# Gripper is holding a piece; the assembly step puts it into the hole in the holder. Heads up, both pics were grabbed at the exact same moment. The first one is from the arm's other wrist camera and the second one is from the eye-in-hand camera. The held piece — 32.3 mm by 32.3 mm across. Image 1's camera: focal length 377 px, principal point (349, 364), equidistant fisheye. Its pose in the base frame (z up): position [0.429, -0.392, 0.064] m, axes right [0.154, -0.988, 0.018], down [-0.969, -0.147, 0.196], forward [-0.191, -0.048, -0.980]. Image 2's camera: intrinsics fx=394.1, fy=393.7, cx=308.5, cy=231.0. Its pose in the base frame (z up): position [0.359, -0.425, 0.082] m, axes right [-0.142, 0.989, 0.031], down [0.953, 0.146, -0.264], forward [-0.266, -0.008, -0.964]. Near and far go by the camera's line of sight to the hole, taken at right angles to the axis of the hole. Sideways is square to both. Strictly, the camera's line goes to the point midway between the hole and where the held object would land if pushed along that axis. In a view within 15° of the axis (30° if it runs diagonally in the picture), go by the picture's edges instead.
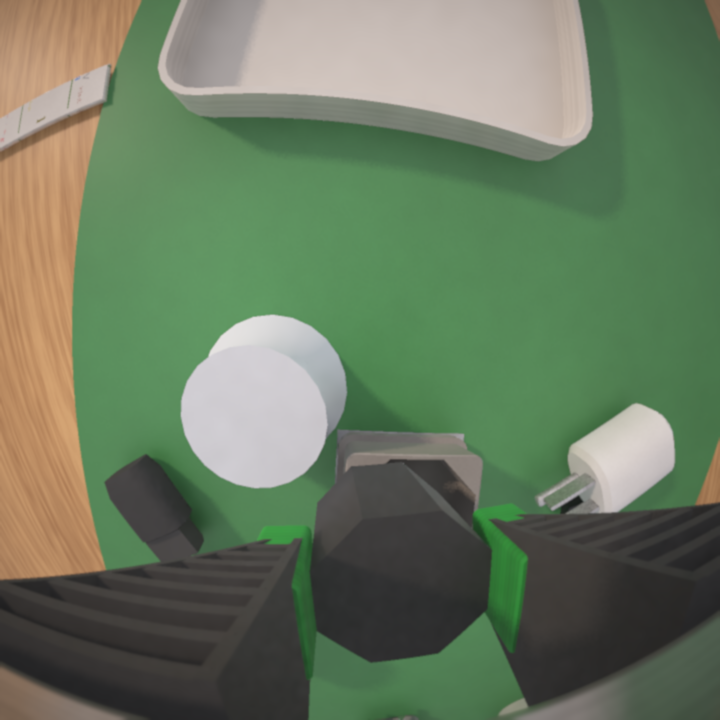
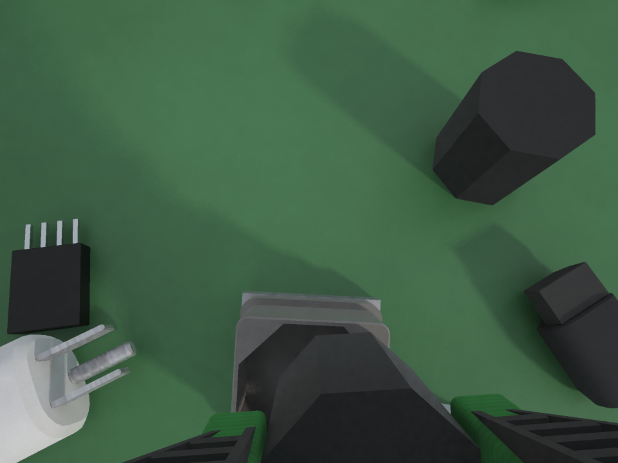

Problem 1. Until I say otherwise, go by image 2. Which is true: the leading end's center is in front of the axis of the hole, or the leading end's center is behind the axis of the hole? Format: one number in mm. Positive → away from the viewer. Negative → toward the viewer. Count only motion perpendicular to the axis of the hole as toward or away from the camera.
2.1
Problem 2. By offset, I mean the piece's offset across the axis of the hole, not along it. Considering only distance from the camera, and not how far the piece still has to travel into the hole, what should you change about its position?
Move it closer to the camera
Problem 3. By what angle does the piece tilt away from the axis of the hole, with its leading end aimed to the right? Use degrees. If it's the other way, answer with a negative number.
1
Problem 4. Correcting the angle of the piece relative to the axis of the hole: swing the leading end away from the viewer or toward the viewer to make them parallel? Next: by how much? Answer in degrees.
0°
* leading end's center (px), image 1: (379, 521)
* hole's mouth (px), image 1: (412, 521)
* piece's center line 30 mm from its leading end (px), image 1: (398, 575)
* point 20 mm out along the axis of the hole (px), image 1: (429, 552)
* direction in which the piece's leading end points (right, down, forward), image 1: [-0.05, 0.03, 1.00]
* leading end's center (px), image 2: (347, 401)
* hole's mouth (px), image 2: (309, 398)
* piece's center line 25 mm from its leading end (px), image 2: (361, 456)
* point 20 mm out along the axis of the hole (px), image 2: (311, 438)
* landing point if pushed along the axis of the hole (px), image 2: (347, 400)
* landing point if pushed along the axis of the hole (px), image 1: (379, 520)
